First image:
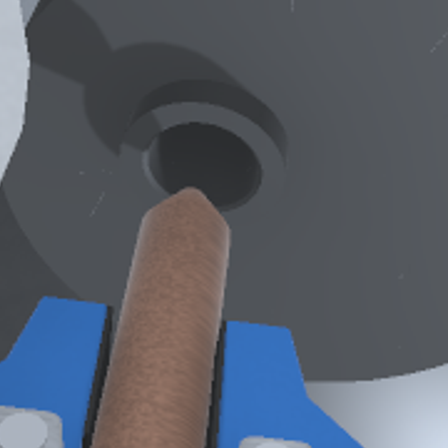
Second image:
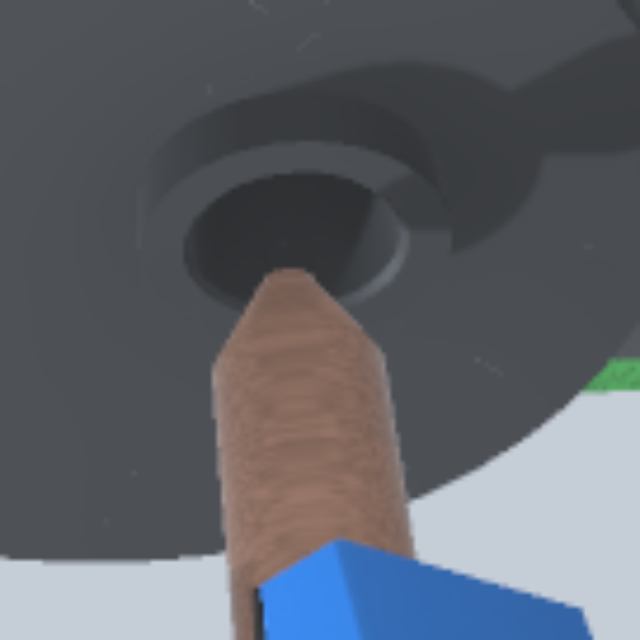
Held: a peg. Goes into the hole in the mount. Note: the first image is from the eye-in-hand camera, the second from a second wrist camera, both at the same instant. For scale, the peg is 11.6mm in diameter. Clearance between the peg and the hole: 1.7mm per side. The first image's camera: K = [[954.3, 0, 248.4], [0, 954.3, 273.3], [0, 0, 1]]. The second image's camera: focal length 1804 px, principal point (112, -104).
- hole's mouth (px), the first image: (202, 169)
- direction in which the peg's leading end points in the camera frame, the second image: [-0.03, -0.69, 0.72]
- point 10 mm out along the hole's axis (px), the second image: (309, 364)
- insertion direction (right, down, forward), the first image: [0.13, -0.74, 0.66]
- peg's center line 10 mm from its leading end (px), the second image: (303, 411)
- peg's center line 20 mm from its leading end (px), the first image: (172, 309)
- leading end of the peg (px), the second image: (287, 283)
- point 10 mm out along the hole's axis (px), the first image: (189, 221)
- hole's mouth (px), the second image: (295, 248)
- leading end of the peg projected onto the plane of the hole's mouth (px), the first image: (197, 177)
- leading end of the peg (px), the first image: (191, 198)
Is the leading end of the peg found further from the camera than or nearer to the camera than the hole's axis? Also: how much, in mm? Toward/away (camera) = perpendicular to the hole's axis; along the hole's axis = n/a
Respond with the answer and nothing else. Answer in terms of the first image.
further, 2 mm
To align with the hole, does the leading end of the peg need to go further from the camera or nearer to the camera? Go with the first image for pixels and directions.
nearer
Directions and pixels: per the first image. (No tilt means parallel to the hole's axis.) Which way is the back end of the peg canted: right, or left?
It's canted right.
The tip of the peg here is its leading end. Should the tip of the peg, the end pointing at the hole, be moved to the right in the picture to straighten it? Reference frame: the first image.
Yes
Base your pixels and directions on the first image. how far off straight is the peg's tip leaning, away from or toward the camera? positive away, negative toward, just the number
+3°
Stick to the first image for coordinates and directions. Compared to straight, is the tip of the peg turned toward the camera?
No
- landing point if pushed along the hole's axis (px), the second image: (282, 236)
